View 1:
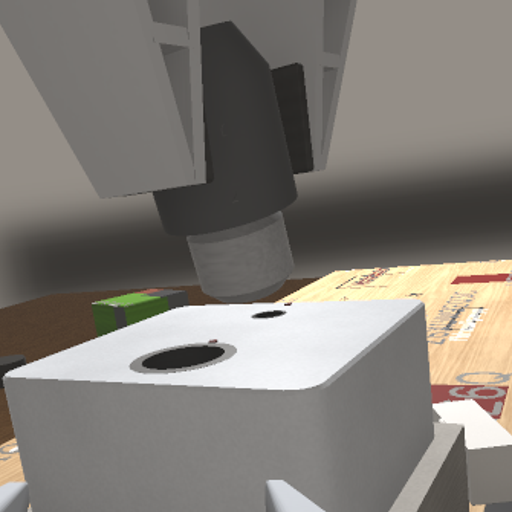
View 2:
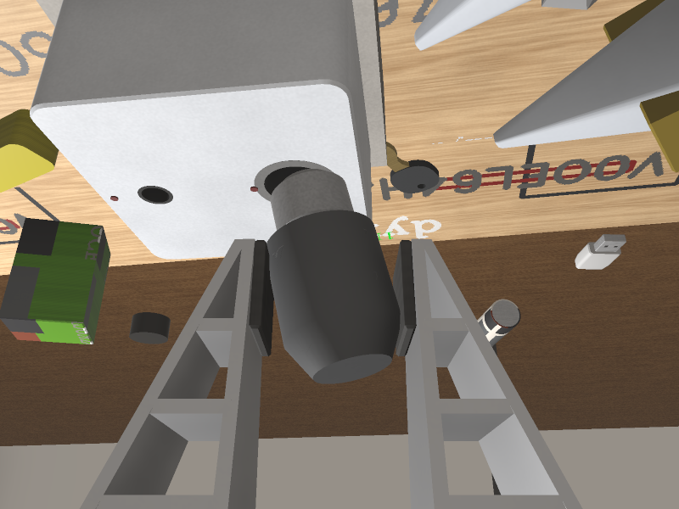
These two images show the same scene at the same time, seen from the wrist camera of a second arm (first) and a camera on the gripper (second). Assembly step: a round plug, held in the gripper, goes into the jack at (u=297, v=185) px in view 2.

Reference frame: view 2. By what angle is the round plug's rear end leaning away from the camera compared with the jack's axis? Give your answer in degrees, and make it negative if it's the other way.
-2
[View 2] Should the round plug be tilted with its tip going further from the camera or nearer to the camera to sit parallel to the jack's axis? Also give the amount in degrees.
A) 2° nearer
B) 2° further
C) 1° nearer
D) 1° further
A
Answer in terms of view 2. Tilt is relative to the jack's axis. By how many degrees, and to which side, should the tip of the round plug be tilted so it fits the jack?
13° to the right
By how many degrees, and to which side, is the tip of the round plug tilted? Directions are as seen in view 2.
13° to the left
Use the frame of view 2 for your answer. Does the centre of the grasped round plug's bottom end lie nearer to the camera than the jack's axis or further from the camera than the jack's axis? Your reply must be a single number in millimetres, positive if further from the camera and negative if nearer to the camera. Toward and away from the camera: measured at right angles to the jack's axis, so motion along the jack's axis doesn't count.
-22.3
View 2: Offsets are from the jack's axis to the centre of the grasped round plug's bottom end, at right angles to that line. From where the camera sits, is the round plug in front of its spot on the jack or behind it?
in front
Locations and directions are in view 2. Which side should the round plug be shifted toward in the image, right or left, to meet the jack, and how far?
Left, 2.1 mm
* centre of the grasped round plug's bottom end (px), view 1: (251, 289)
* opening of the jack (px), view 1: (183, 357)
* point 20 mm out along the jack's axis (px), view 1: (167, 259)
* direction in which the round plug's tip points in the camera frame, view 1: [0.25, 0.89, 0.39]
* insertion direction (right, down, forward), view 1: [0.13, 0.97, 0.21]
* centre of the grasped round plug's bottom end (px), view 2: (306, 185)
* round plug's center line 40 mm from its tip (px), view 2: (351, 364)
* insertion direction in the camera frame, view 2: [0.00, -0.89, 0.45]
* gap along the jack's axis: 14.3 mm
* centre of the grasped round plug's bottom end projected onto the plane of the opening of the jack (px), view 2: (308, 130)
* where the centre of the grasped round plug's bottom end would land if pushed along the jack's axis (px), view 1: (261, 369)
